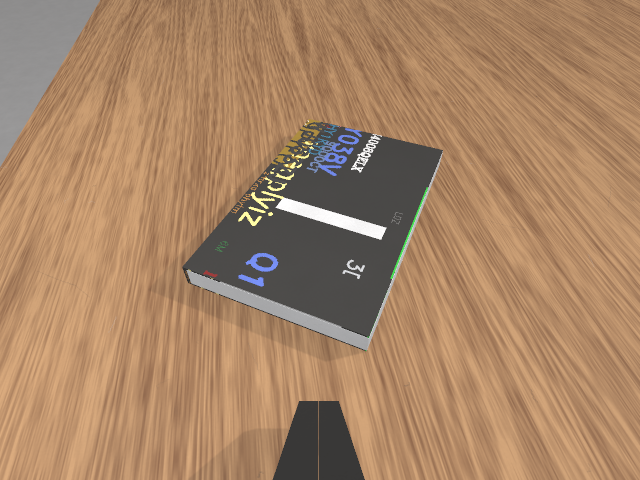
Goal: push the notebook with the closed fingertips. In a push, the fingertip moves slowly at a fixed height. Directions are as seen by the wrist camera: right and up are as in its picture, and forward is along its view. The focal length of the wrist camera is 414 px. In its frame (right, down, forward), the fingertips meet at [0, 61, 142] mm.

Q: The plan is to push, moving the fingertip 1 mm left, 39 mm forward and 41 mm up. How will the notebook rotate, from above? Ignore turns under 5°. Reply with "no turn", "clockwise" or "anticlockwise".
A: no turn

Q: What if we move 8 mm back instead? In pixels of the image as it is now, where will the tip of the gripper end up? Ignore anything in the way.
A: [318, 428]
